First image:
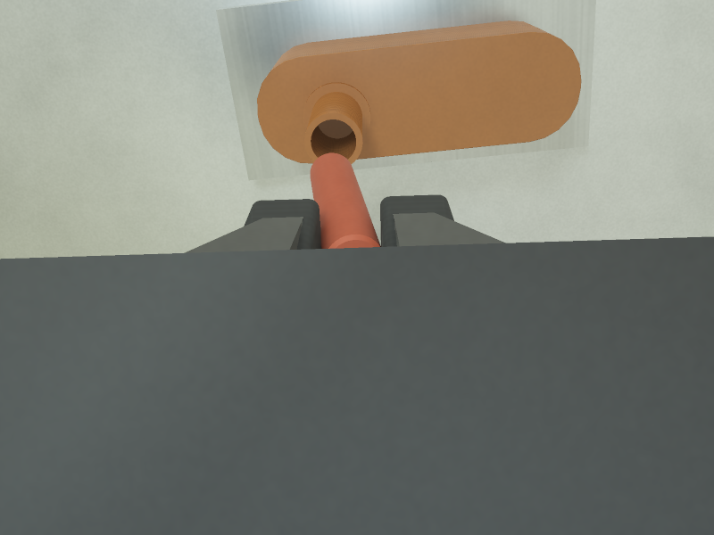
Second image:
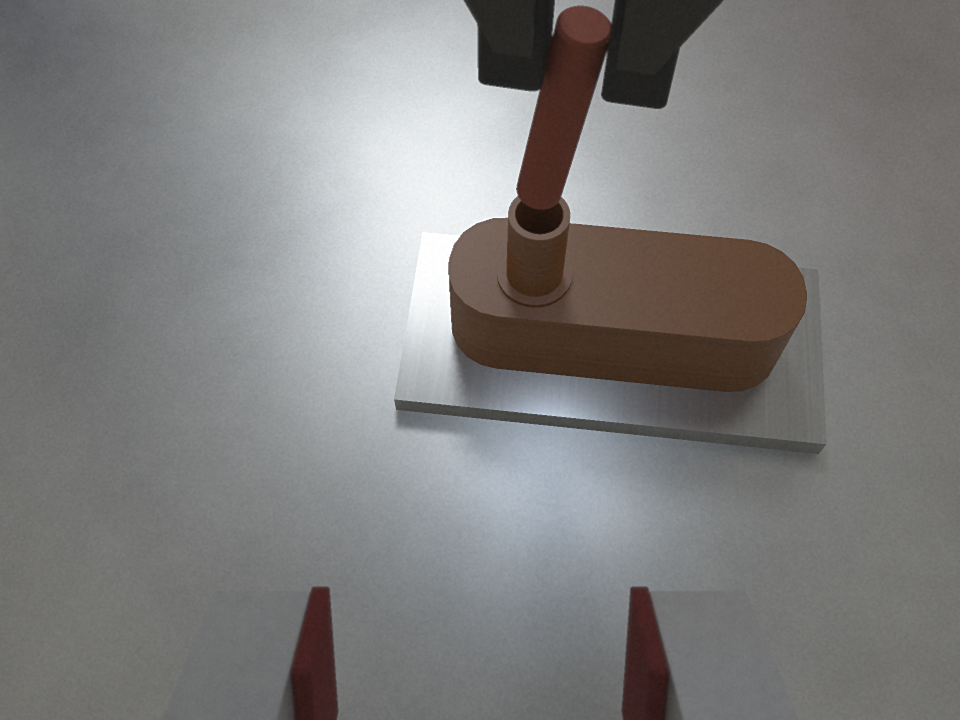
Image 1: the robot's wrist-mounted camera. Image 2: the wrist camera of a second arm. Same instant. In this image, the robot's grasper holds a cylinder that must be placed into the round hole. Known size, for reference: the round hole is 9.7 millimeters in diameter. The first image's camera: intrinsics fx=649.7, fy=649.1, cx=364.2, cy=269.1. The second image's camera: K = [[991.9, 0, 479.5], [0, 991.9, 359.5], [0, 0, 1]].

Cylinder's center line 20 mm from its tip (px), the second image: (558, 121)

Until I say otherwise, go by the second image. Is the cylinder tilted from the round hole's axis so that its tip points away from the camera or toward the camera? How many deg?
0.3° away

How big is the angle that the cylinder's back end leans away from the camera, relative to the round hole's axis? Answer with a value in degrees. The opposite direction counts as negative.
-0.3
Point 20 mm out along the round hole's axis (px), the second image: (544, 148)
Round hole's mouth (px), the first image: (333, 142)
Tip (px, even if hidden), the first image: (331, 173)

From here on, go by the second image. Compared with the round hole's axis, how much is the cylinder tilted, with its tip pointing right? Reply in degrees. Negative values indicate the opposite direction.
-6.9

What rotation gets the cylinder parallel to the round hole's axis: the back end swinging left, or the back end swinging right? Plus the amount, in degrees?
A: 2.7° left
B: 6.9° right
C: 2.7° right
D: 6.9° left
D

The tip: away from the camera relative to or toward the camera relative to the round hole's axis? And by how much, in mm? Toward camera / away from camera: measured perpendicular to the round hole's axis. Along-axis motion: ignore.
3.1 mm toward

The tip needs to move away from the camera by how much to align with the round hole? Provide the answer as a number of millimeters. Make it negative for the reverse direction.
3.1
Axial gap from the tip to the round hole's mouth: 11.2 mm
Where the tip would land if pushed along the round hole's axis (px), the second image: (535, 227)
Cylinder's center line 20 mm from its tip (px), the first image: (340, 208)
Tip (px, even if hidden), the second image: (538, 192)
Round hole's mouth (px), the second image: (539, 214)
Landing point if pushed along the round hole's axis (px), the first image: (333, 156)
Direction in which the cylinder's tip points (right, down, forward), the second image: [-0.11, 0.44, 0.89]
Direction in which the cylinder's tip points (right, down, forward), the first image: [-0.12, -0.44, 0.89]
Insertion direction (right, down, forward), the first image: [0.00, -0.45, 0.89]

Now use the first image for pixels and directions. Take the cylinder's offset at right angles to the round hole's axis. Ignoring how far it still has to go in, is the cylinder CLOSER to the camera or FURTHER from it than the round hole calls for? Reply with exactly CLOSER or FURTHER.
FURTHER

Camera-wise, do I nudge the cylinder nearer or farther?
nearer

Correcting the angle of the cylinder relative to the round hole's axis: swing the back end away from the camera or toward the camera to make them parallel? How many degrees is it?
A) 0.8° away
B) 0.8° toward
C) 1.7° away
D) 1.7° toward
C

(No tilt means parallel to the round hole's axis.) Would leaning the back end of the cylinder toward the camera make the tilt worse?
Yes
